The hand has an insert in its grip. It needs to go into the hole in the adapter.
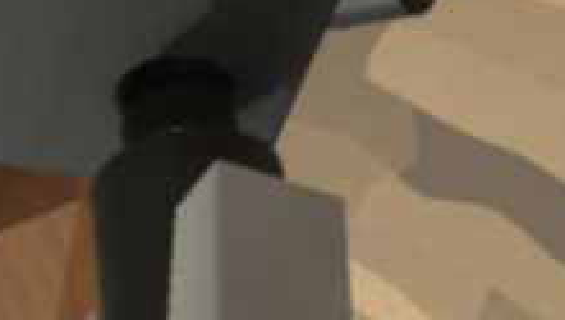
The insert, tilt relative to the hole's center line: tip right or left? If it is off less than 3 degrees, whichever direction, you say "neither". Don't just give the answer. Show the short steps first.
Tip at (177, 120)
10 mm back along its center line: (191, 224)
If it were straight, that would be at (170, 223)
The difference has a component of 21.3 px right
At about 12.5 px/mm, that's 21.3 / 12.5 = 1.7 mm
Its tail end leans asin(1.7 / 10) = 10° that way, so its tip points left
Answer: left
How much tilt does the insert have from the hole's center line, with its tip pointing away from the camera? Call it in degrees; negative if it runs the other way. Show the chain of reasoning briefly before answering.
If it were straight, the insert would be seen about 53° from end-on
It's seen about 54° from end-on
Its tail end leans 54 - 53 = 1° away from the camera, so its tip points towards the camera
Answer: -1
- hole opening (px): (179, 100)
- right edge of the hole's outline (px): (238, 104)
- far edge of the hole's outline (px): (176, 137)
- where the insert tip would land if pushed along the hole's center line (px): (179, 100)
